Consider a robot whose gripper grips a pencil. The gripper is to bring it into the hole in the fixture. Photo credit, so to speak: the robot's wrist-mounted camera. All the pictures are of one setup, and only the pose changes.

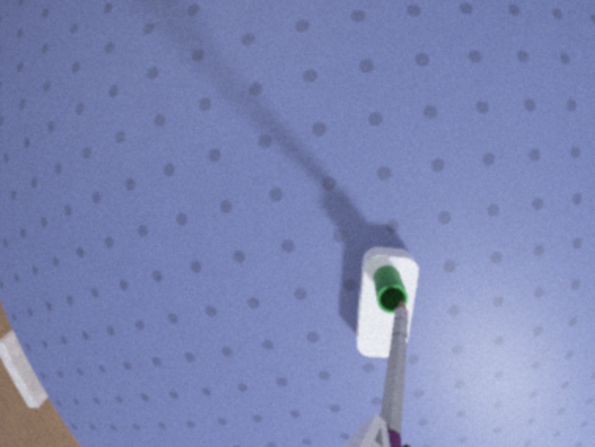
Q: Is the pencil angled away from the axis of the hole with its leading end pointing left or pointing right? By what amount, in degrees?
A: Right, 10.0°

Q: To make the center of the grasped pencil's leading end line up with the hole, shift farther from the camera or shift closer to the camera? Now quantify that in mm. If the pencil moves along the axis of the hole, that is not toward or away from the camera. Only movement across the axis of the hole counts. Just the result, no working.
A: Closer, 1.8 mm

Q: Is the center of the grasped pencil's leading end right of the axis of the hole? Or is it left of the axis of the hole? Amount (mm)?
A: Right, 5.3 mm
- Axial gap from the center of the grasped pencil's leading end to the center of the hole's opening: 1.4 mm

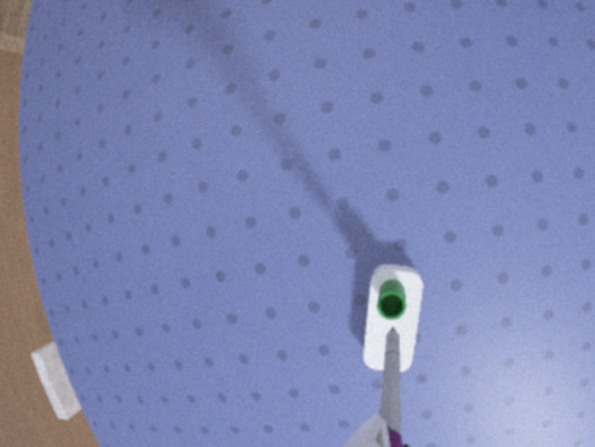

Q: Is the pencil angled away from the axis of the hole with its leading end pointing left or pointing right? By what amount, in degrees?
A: 0.0°

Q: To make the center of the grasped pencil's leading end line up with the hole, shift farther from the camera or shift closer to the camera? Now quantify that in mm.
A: Closer, 9.7 mm

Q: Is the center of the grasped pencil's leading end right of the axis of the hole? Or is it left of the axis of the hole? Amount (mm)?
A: Right, 1.5 mm

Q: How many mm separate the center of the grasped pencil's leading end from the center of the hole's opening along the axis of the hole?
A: Can't tell exactly from this far: probably 2 to 25 mm. A closer look would settle it.

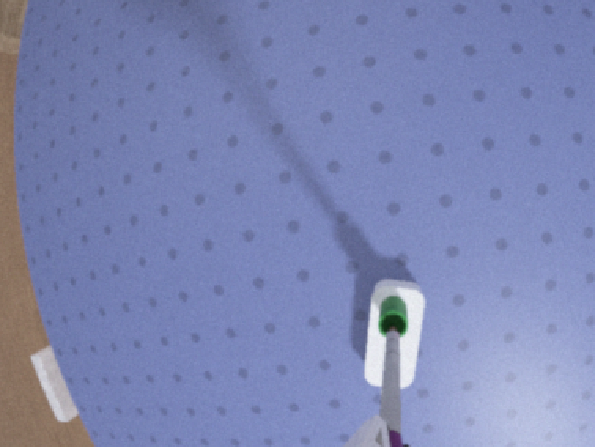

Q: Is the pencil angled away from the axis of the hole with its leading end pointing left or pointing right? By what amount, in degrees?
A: 0.0°

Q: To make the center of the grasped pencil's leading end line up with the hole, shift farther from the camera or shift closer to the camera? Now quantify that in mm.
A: 0.0 mm

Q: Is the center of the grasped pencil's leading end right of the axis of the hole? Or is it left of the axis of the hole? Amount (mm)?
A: 0.0 mm

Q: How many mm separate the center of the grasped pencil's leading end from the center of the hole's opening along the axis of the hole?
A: Can't tell exactly from this far: probably 0 to 17 mm. A closer look would settle it.
